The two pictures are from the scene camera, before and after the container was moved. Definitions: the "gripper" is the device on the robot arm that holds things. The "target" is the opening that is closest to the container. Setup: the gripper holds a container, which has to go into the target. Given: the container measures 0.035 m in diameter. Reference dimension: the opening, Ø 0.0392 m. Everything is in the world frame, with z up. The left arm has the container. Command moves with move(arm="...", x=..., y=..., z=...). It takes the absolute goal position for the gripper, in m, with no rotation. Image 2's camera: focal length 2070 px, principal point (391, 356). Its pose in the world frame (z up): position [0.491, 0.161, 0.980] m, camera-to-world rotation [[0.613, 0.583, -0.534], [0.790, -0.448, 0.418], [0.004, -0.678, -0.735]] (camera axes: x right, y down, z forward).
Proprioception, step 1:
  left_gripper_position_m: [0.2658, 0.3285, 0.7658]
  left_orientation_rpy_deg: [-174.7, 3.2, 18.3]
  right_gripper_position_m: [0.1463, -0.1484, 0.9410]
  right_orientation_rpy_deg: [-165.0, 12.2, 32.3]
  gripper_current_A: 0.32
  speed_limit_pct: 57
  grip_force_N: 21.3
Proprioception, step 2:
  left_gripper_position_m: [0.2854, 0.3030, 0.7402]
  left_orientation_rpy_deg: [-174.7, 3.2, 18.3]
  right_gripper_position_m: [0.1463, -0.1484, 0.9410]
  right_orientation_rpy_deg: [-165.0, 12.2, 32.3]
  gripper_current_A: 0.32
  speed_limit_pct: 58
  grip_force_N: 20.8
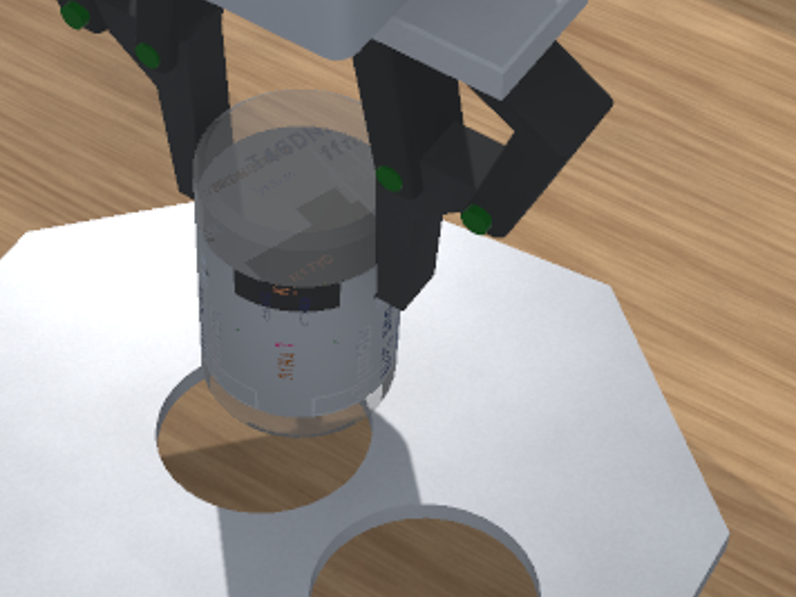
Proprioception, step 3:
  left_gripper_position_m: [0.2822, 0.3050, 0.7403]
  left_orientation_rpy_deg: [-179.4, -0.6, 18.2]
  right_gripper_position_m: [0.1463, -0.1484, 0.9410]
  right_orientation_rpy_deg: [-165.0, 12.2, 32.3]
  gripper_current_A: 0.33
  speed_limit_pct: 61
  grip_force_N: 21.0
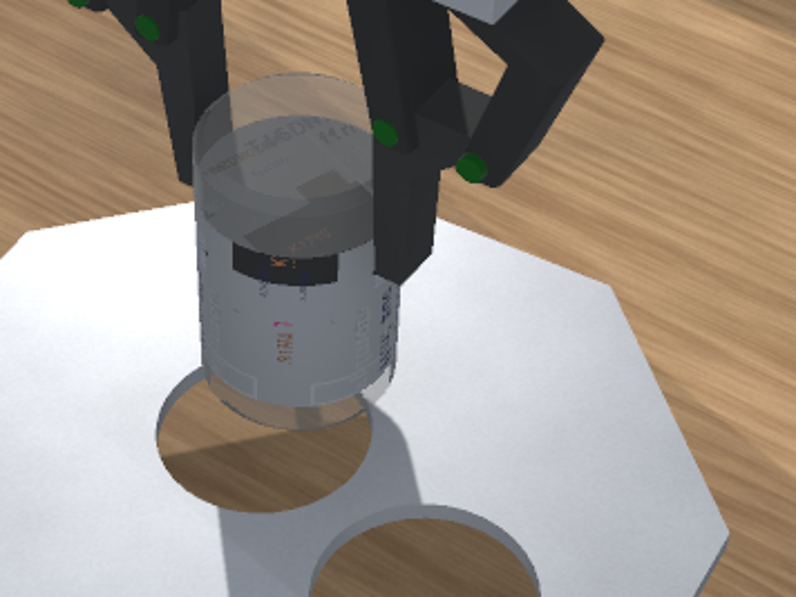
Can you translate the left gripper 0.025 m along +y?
move(arm="left", x=0.2822, y=0.3300, z=0.7403)
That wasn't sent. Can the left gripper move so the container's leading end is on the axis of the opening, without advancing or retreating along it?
move(arm="left", x=0.2851, y=0.2948, z=0.7403)
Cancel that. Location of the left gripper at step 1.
[0.2658, 0.3285, 0.7658]
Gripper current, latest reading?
0.33 A
